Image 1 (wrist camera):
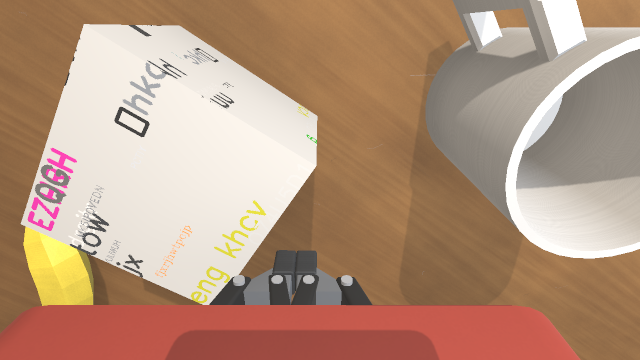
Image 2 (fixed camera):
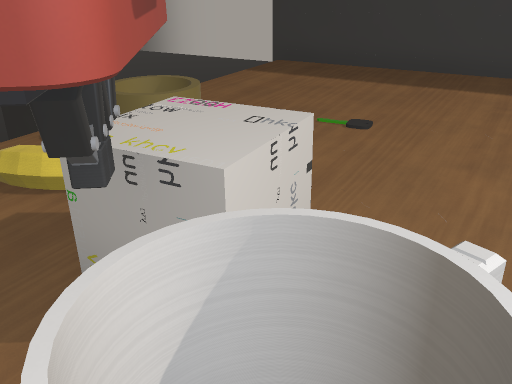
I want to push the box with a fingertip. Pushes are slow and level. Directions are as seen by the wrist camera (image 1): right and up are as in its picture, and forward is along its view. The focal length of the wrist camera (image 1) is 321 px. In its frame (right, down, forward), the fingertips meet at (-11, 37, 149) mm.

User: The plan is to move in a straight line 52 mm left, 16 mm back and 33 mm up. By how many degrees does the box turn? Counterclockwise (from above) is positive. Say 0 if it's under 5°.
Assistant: 0

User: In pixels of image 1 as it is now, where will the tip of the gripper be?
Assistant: (168, 189)

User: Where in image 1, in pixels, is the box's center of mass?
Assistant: (195, 160)
